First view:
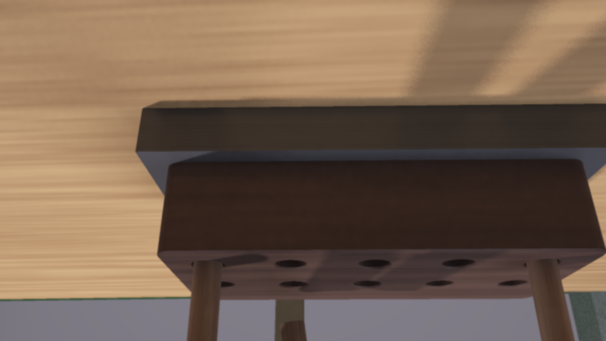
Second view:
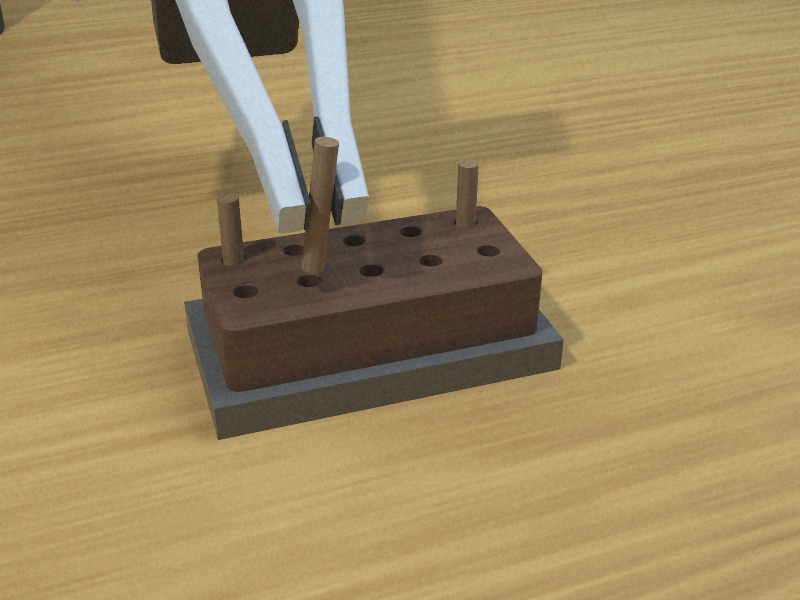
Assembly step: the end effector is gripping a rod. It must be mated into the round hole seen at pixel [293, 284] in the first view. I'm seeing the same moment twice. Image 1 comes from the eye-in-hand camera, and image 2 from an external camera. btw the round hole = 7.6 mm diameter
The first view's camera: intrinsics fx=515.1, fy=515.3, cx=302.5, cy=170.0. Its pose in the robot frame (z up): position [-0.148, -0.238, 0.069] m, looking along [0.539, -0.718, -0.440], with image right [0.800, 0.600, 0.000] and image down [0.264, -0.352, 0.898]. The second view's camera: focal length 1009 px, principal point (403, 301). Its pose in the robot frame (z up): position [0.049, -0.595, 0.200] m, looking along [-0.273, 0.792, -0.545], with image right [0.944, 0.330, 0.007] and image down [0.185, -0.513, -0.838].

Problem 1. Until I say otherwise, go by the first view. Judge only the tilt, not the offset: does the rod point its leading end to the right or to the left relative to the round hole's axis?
Left

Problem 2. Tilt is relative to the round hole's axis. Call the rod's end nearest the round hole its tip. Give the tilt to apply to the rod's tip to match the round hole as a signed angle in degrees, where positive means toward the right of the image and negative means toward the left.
+7.9°

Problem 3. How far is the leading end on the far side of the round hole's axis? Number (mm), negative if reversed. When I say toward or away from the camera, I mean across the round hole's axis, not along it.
7

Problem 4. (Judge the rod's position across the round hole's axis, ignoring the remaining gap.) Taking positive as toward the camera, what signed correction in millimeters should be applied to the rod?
+7 mm
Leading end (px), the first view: (292, 322)
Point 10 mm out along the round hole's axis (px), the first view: (293, 322)
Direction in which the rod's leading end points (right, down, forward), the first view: [-0.14, -0.90, 0.41]
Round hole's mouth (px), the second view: (309, 280)
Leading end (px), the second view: (312, 267)
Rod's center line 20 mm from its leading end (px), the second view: (319, 208)
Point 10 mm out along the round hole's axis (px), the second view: (308, 252)
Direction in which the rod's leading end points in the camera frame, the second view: [-0.15, 0.84, 0.53]
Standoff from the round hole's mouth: 9 mm
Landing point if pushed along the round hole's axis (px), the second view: (313, 292)
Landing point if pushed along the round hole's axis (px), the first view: (292, 291)

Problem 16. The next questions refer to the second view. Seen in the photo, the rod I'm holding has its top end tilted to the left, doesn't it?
No
